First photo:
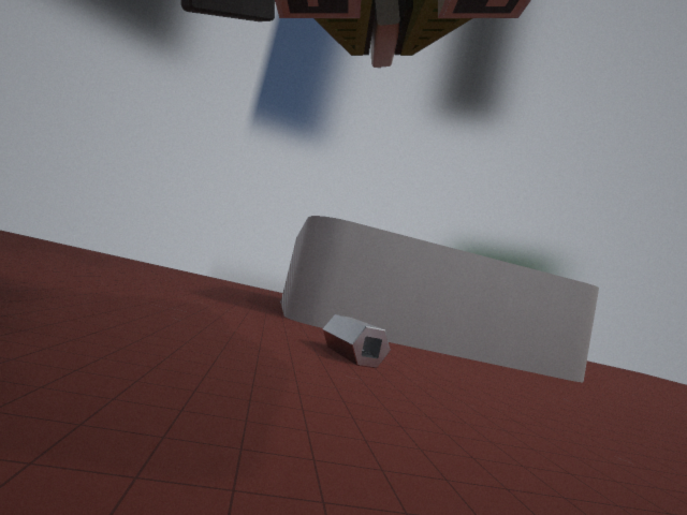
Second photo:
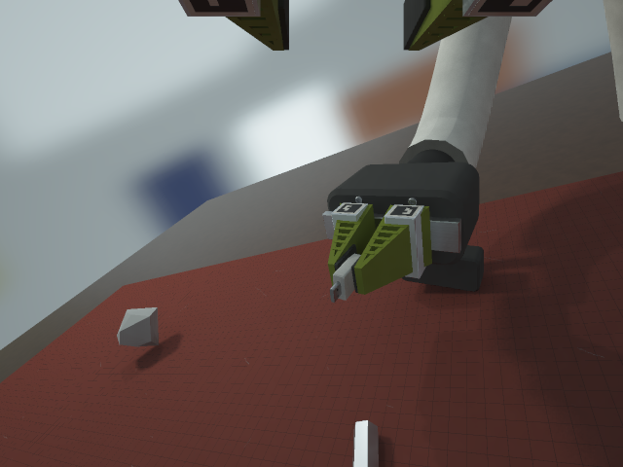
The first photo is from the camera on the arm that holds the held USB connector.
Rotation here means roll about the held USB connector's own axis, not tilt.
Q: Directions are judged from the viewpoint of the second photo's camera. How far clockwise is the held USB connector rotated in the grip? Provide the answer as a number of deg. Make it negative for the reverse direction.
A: 5

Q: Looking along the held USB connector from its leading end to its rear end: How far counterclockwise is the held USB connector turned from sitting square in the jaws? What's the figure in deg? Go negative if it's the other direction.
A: -5
